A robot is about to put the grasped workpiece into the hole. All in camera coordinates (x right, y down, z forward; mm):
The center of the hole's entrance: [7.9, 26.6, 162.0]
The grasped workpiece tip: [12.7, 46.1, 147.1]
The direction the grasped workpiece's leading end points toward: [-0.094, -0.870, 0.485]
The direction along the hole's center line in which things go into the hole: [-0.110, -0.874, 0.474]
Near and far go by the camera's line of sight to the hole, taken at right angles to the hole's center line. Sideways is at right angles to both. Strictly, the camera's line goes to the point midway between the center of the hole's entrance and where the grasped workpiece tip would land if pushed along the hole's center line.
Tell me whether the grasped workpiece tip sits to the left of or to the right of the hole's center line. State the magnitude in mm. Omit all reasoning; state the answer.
2 mm right
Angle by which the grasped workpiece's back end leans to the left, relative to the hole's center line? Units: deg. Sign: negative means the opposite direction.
1
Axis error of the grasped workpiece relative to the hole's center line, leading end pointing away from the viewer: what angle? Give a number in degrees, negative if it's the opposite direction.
1
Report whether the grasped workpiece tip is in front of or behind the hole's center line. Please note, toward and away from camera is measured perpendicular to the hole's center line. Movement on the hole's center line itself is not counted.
In front
